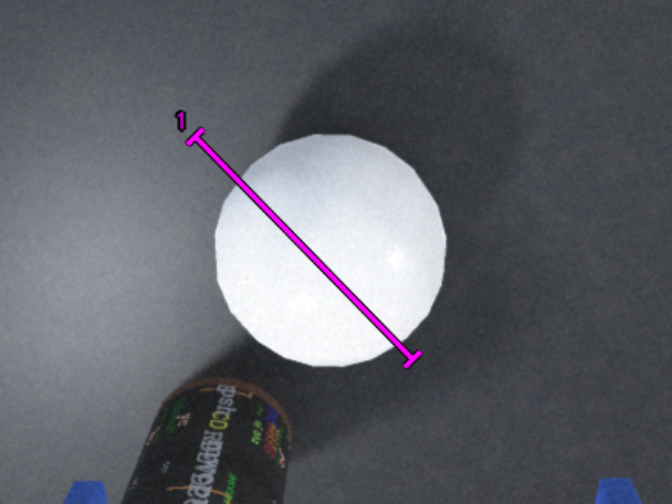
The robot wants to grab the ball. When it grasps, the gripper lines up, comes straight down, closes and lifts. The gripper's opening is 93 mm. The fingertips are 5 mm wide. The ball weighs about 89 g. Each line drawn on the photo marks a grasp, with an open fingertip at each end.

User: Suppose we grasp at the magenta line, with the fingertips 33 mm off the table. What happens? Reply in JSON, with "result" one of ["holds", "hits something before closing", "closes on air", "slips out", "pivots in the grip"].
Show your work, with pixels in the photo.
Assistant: Open fingertips: (195, 136) and (412, 359)
Way in: clear.
The fingers overlap it by 32 mm from their tips.
Width at the pads: 65 mm
Once gripped, the pads press on it about 10° from head-on.
Weight: about 89 g
Center of mass: (330, 251), 6 mm horizontally from the middle of where it's gripped
The pads can hold that.
Answer: {"result": "holds"}
